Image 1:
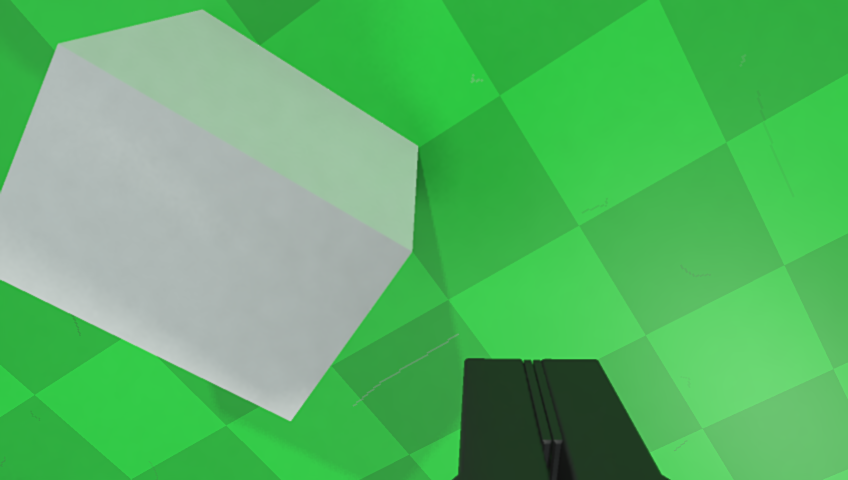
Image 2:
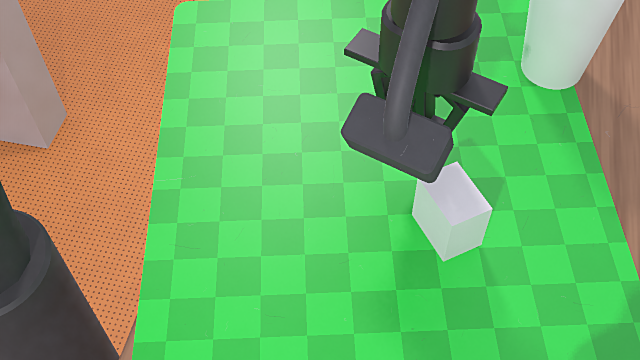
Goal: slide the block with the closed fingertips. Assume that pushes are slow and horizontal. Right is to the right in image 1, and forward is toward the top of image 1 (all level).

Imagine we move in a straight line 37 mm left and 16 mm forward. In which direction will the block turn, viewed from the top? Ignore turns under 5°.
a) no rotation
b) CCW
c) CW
c
